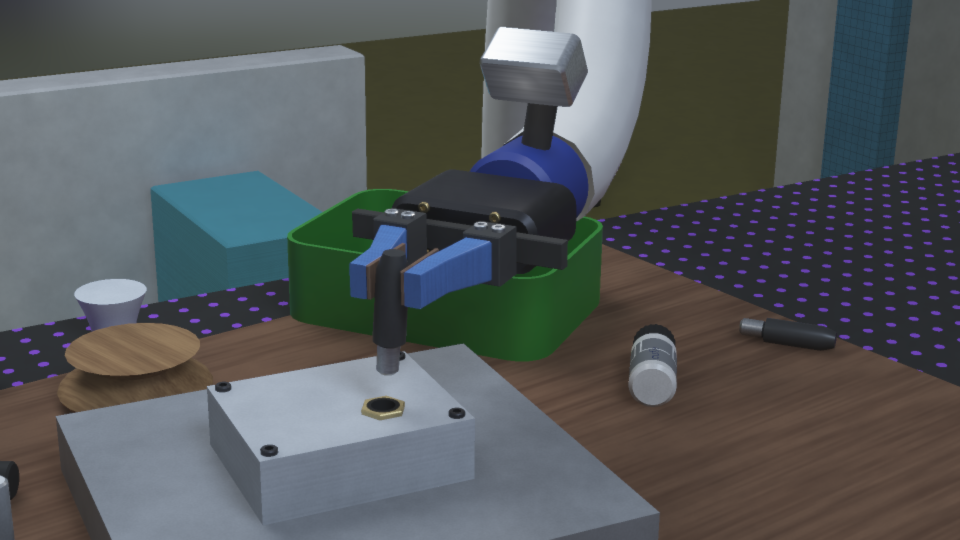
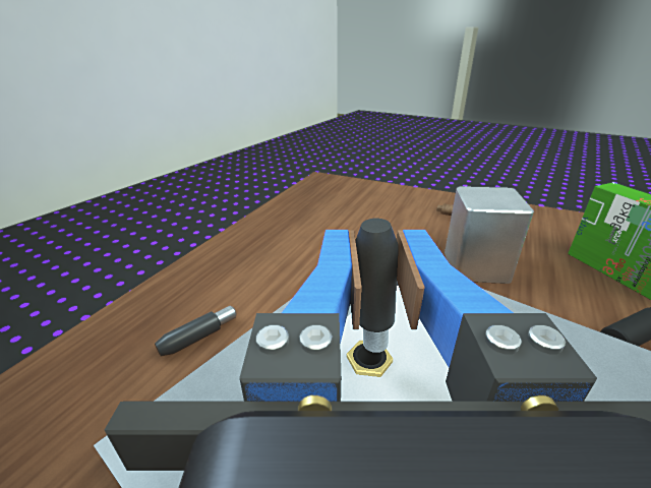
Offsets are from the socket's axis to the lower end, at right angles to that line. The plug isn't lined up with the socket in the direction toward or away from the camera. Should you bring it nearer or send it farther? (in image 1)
Nearer
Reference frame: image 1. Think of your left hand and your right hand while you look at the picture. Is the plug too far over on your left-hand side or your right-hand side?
It's too far over on the right-hand side.
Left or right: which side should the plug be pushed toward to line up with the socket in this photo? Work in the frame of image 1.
left
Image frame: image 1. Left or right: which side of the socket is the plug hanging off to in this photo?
right
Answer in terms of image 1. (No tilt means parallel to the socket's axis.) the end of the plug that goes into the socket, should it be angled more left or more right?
right
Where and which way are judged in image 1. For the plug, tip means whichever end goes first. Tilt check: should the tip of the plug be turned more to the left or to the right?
right
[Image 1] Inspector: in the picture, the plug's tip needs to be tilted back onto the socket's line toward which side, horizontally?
Right
